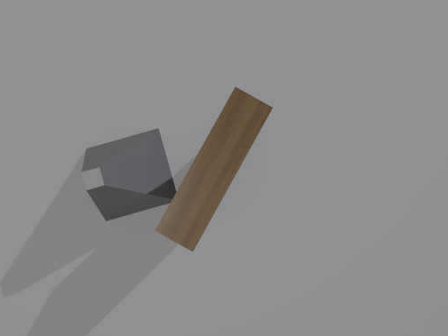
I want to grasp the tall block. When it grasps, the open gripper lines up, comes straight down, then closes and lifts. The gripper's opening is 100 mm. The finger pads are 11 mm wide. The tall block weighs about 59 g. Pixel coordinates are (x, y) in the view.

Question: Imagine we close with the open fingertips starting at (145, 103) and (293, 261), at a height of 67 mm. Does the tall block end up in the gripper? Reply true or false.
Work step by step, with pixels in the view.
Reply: Way in: clear.
The fingers overlap it by 32 mm from their tips.
Width at the pads: 20 mm
Once gripped, the pads press on it head-on.
Weight: about 59 g
Center of mass: (218, 167), 4 mm horizontally from the middle of where it's gripped
The pads can hold that.
Answer: true
